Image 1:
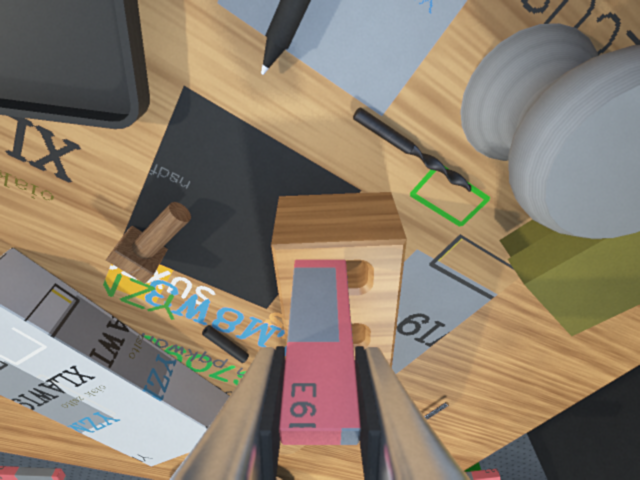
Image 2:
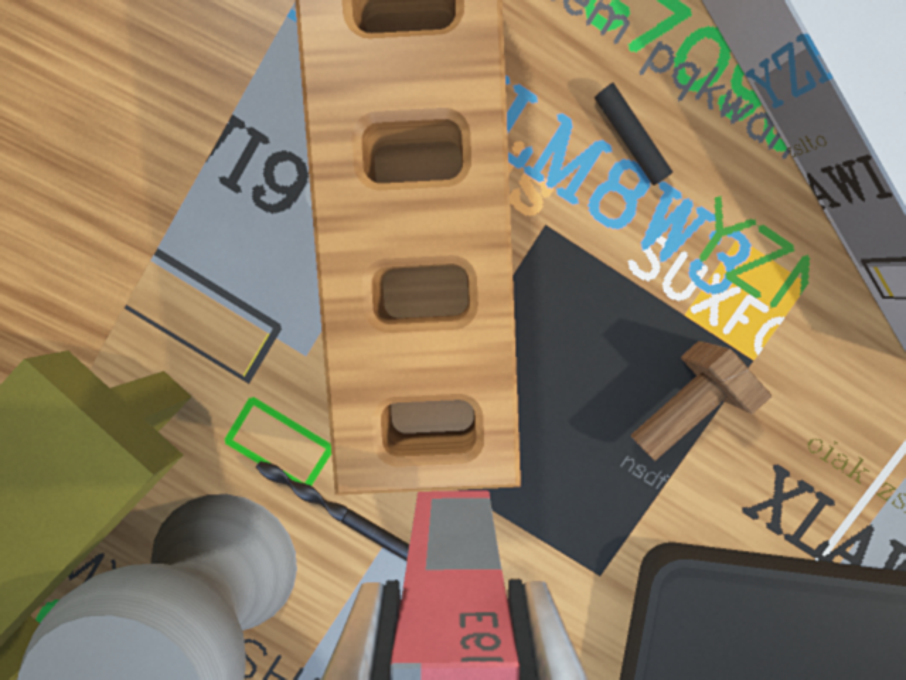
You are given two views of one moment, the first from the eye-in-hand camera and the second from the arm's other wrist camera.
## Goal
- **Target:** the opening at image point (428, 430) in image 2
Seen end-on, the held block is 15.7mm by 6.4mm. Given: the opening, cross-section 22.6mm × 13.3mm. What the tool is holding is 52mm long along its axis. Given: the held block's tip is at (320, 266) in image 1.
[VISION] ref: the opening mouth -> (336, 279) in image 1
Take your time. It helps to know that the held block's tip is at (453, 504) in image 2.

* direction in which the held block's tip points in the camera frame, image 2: [0.00, -0.12, 0.99]
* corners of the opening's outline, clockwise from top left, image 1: (303, 265), (369, 263), (368, 291), (305, 293)
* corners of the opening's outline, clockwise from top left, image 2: (378, 405), (474, 400), (477, 455), (382, 460)
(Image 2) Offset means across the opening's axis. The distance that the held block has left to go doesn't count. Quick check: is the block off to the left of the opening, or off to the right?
It's off to the right.
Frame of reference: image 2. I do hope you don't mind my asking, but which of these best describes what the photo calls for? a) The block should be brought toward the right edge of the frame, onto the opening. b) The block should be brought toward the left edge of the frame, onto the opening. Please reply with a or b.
b
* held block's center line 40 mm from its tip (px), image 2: (454, 623)
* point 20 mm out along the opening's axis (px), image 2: (422, 459)
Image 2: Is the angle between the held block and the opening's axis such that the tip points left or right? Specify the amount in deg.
left, 1°
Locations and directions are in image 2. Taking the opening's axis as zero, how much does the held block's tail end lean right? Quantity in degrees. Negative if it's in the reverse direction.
1
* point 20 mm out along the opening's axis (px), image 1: (339, 322)
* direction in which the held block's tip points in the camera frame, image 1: [0.00, -0.59, 0.81]
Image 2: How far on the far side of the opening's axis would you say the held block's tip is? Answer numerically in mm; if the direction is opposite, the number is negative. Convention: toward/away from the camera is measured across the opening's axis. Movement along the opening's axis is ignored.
13
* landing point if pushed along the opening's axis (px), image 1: (320, 247)
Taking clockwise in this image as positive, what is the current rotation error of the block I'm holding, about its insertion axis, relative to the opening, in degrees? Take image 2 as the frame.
+3°
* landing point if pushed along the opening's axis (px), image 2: (453, 486)
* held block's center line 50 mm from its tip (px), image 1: (319, 427)
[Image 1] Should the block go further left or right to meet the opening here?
right
